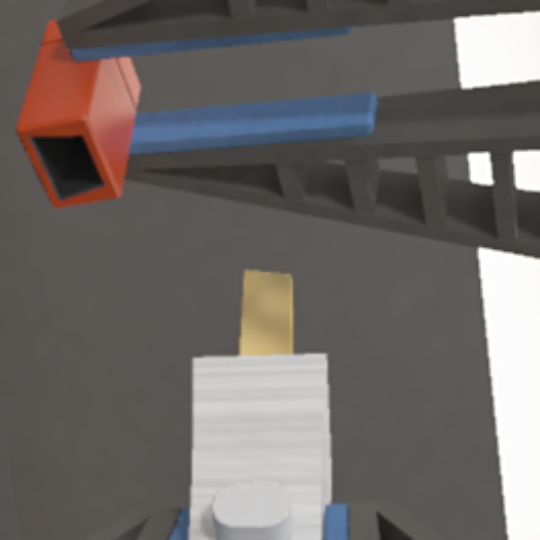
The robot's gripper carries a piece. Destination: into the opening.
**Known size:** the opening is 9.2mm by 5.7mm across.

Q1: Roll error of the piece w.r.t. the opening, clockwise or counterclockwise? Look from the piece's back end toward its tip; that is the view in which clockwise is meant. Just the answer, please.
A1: clockwise

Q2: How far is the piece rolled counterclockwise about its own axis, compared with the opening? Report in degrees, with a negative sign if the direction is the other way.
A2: -10

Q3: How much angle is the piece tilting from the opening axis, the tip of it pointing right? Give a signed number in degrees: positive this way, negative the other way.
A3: 0

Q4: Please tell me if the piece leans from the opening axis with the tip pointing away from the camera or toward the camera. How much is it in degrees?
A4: 0 degrees

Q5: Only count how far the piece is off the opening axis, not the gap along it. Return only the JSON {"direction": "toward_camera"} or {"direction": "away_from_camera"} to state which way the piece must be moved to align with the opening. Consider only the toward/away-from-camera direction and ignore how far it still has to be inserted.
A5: {"direction": "away_from_camera"}

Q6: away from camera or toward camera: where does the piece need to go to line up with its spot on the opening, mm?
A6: away from camera, 6 mm
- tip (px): (270, 296)
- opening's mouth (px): (69, 165)
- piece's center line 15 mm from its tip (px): (267, 411)
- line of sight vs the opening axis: 40 degrees
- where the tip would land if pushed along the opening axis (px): (274, 153)
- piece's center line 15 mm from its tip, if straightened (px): (267, 411)
